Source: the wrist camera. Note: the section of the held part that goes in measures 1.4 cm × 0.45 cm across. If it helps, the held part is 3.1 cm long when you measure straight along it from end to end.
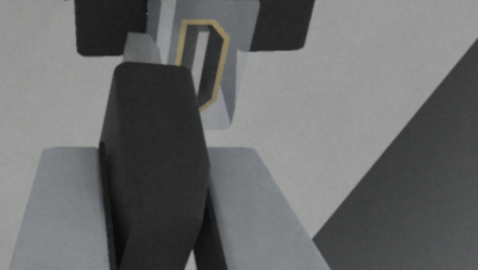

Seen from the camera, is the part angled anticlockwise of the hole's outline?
No
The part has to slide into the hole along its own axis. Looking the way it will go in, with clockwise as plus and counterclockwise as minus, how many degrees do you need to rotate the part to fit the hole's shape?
-5°
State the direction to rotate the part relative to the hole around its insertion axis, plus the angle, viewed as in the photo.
counterclockwise, 5°
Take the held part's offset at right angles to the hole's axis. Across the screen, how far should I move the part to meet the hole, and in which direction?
8 mm to the right
